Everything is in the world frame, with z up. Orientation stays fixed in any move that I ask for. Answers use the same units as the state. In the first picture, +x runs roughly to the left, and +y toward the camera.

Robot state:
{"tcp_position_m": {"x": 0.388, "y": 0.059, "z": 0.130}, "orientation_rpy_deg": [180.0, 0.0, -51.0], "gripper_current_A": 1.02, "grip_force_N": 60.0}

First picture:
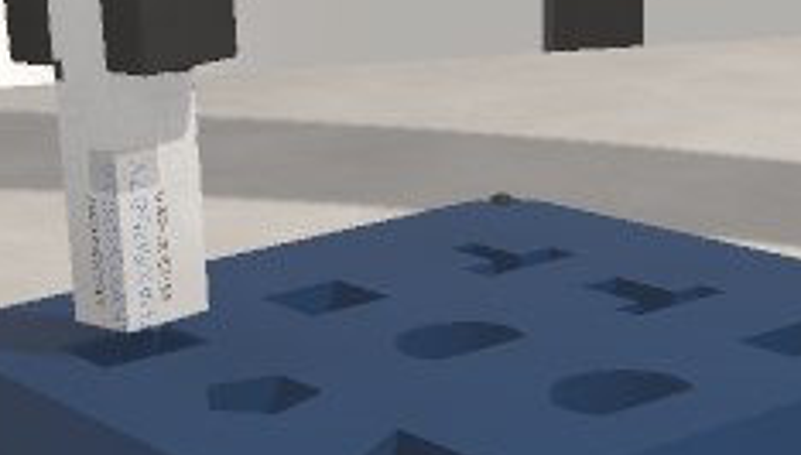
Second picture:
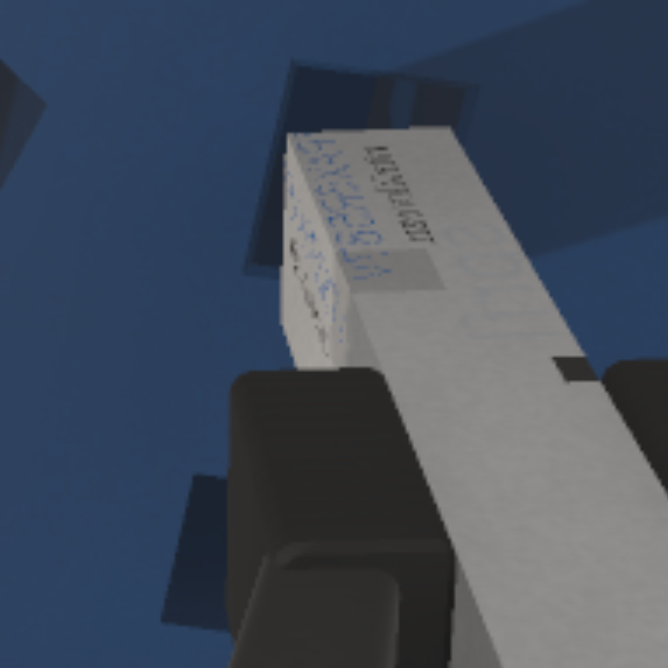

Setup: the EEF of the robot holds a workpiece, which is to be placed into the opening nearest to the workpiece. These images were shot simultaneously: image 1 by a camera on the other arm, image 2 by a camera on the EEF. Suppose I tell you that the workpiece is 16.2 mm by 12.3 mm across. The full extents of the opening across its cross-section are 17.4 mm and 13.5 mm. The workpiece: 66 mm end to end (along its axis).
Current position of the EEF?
{"x": 0.388, "y": 0.059, "z": 0.130}
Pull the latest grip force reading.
60.0 N
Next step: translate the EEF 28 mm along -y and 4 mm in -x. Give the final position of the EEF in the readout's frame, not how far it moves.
{"x": 0.384, "y": 0.031, "z": 0.130}
